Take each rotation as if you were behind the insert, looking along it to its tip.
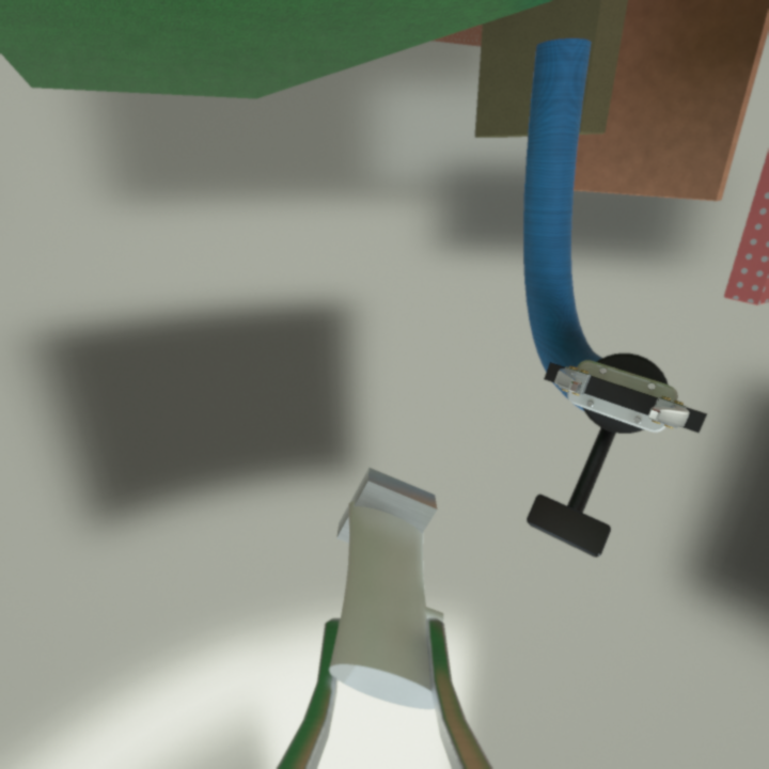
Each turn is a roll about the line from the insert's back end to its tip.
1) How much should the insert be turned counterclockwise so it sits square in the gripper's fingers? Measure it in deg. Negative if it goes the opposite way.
26
